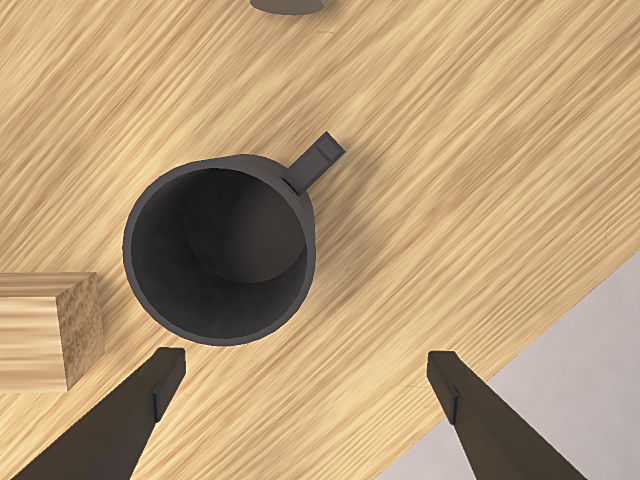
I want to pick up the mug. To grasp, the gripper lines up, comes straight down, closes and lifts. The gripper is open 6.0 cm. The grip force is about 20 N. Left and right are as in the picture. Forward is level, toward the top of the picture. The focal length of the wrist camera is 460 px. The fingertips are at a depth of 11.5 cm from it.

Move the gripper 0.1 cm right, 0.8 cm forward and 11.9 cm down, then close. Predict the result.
It's held firmly, and lifts cleanly.
